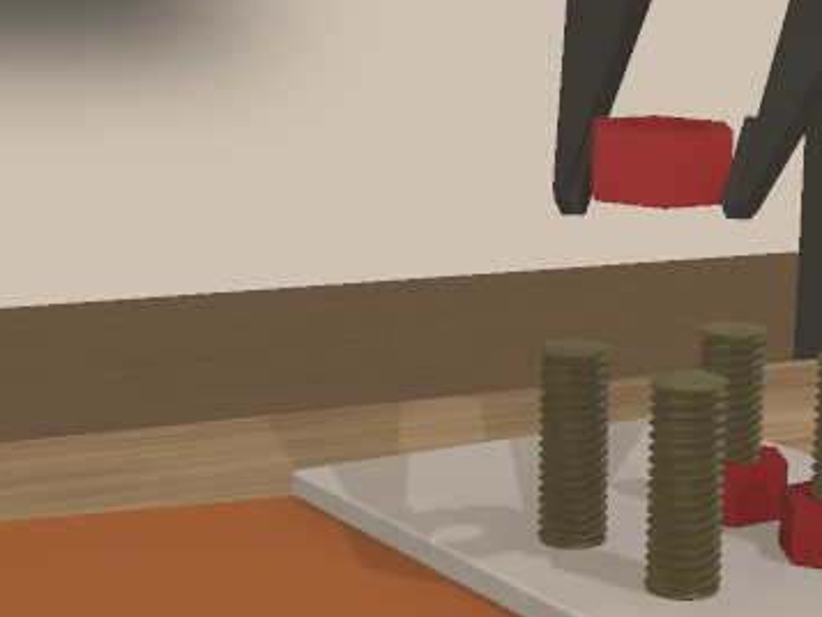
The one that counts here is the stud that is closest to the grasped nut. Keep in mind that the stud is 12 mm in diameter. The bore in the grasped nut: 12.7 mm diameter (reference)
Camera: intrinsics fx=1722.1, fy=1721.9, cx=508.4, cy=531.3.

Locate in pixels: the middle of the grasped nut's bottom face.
(658, 196)
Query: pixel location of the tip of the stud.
(689, 378)
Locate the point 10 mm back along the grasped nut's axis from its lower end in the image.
(661, 126)
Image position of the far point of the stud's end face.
(689, 370)
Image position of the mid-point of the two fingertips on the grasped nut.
(650, 209)
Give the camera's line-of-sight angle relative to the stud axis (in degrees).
78°
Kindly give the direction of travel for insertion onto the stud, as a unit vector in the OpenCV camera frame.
[0.00, 0.96, 0.29]
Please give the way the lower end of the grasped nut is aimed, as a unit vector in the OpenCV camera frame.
[-0.02, 0.94, 0.35]
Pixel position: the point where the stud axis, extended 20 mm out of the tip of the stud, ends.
(693, 243)
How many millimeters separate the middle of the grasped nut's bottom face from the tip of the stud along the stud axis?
27 mm
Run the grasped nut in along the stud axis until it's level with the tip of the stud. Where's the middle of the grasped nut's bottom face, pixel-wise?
(653, 377)
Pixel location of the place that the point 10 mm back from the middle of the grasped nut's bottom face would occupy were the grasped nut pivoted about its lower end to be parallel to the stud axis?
(659, 125)
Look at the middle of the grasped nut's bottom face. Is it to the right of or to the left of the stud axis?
left
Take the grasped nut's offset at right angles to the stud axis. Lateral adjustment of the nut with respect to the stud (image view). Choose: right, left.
Right
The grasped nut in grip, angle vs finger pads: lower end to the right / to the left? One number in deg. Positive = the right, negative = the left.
-4
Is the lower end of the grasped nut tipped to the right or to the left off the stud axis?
left
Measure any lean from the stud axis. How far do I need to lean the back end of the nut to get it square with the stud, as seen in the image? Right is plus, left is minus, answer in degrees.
-2°
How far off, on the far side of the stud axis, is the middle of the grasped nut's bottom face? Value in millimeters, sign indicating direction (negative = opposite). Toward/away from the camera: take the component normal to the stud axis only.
0
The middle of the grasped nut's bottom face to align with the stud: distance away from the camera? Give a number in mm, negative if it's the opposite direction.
0
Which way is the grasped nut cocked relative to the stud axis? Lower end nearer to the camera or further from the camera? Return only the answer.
further
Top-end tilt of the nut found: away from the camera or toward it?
The top end is tilted 3° toward the camera.
